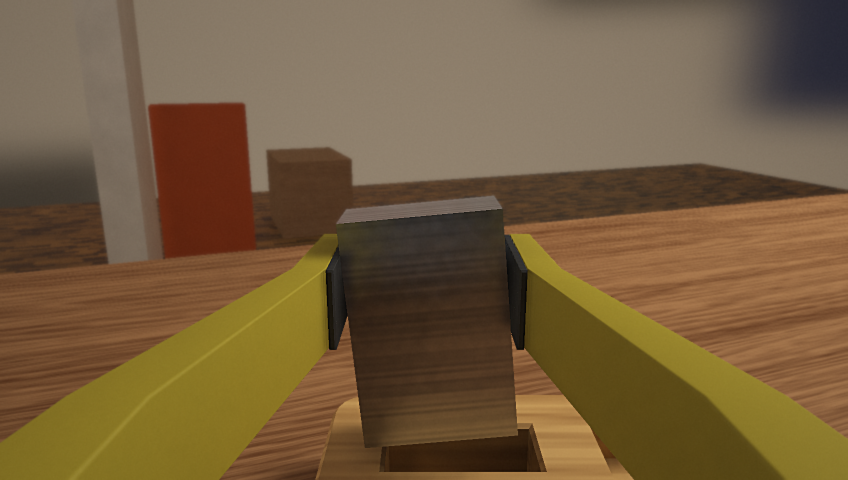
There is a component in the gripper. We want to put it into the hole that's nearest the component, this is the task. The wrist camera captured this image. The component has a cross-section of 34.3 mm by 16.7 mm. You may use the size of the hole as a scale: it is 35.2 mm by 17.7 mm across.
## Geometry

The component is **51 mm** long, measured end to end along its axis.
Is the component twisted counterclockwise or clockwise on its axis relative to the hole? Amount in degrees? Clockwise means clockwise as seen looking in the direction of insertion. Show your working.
Across its leading end, its midline runs from [368, 428] to [512, 416]
Matched to the hole, that would run from [368, 428] to [512, 416]
So it's rolled about 0°
Final answer: 0 deg

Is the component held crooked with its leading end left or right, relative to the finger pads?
Right

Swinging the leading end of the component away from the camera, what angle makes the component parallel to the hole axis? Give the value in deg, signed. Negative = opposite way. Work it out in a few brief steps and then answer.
If it were straight, the component would be seen about 58° from end-on
It's seen about 60° from end-on
Its back end leans 60 - 58 = 2° farther from the camera, so its leading end points closer to the camera
Final answer: 2

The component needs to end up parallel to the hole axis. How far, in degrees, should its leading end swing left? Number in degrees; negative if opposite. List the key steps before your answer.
Leading end at [440, 422]
50 mm back along its center line: [420, 215]
If it were straight, that would be at [441, 216]
The difference has a component of 21.9 px left
At about 4.62 px/mm, that's 21.9 / 4.62 = 4.7 mm
Its back end leans asin(4.7 / 50) = 5° that way, so its leading end points right
Final answer: 5

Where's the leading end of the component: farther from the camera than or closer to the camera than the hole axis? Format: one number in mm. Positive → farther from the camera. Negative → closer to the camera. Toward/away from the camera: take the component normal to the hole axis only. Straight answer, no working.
0.7

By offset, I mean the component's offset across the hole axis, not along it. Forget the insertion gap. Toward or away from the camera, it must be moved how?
Toward the camera
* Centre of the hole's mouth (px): [460, 445]
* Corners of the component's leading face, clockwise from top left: [371, 410], [508, 399], [518, 435], [364, 448]
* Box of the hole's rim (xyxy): [383, 425, 541, 469]
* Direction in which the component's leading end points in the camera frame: [0.09, 0.97, 0.22]
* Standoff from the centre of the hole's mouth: 5.7 mm
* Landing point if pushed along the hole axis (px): [440, 443]
